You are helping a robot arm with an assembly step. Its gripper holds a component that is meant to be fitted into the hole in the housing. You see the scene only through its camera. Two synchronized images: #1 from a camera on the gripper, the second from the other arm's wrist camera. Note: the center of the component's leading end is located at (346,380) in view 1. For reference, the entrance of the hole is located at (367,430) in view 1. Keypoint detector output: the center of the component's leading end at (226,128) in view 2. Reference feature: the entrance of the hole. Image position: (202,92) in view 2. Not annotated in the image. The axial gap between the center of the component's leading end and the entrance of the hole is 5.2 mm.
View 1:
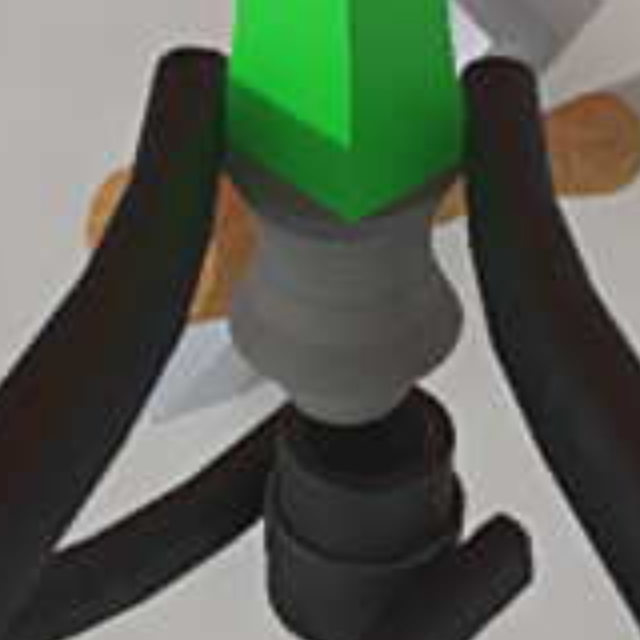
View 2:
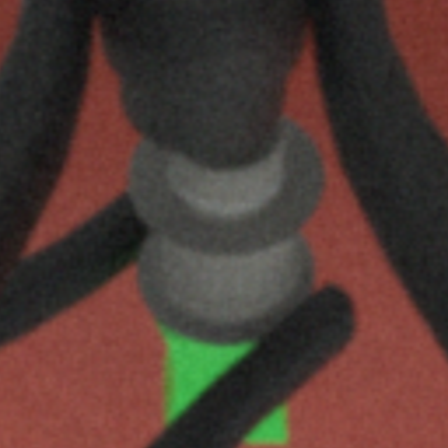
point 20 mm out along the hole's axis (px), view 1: (373,267)
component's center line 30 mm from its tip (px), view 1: (343,113)
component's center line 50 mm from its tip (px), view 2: (225,361)
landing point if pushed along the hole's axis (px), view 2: (227,96)
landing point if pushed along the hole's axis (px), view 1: (345,419)
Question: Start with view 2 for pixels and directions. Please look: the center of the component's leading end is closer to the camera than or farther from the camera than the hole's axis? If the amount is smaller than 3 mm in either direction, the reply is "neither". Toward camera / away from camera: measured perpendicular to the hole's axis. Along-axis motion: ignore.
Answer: neither
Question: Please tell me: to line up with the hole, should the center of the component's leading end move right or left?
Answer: left
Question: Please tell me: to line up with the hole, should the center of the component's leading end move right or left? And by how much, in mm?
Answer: left, 2.4 mm
